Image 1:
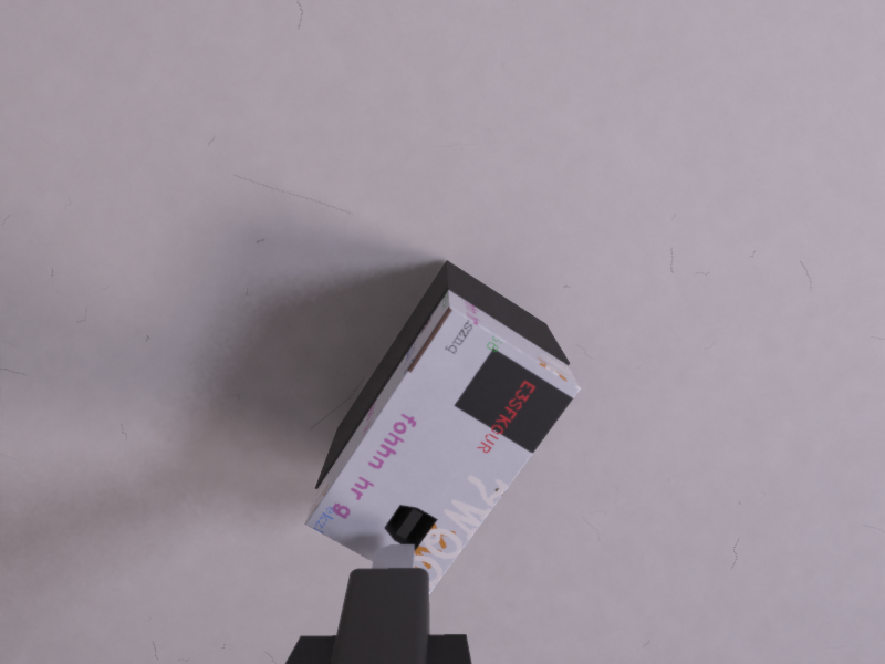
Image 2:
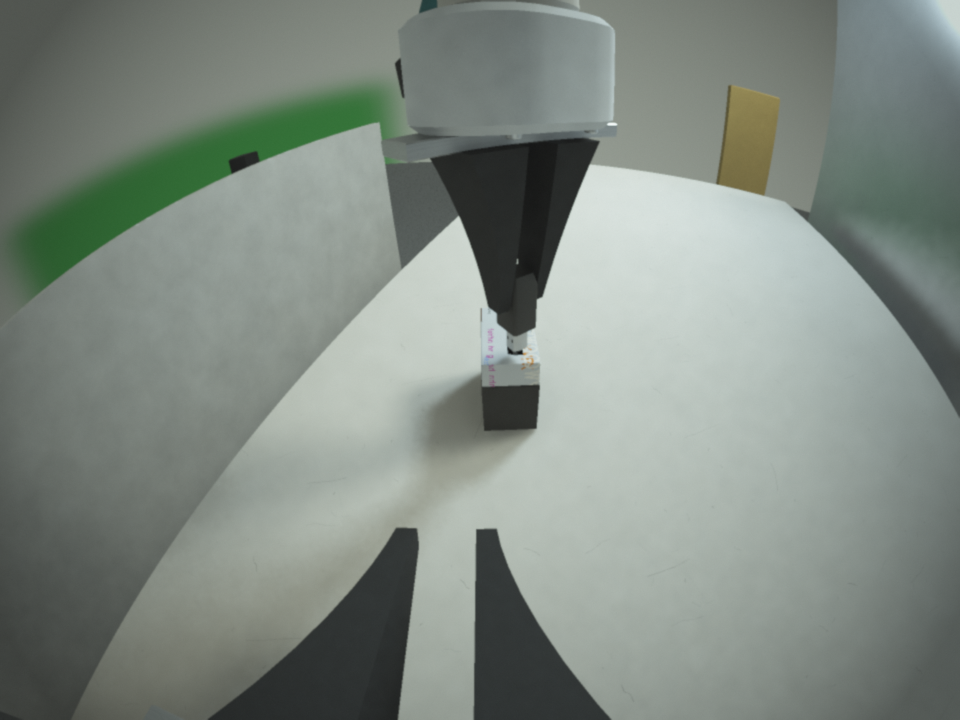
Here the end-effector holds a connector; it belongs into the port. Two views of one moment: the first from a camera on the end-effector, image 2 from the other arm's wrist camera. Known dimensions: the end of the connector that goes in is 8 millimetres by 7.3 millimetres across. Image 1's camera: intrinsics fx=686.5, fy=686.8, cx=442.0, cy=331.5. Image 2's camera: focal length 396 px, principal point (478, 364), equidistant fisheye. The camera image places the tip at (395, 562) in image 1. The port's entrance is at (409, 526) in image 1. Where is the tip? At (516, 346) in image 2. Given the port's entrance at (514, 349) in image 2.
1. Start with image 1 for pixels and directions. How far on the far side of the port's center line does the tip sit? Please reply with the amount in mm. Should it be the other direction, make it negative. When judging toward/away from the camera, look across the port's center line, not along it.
4

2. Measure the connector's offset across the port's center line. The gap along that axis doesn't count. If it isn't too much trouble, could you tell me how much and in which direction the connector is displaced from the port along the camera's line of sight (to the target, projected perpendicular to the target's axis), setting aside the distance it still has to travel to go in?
4 mm away from the camera

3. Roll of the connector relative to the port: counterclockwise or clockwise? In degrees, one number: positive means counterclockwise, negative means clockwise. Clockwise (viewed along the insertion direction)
33

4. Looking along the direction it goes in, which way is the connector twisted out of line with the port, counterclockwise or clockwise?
It's twisted 33° counterclockwise out of line.

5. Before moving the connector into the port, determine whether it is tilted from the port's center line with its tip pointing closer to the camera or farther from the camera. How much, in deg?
0°
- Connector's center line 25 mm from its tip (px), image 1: (384, 659)
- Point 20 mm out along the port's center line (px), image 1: (403, 590)
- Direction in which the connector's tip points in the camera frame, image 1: [0.00, -0.26, 0.97]
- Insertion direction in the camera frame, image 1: [0.00, -0.26, 0.97]
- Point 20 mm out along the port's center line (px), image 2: (515, 316)
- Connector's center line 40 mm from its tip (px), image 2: (516, 271)
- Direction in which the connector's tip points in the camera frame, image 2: [0.05, 0.76, 0.65]
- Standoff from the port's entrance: 6 mm
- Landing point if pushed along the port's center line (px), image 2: (516, 355)
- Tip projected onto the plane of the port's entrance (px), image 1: (397, 544)
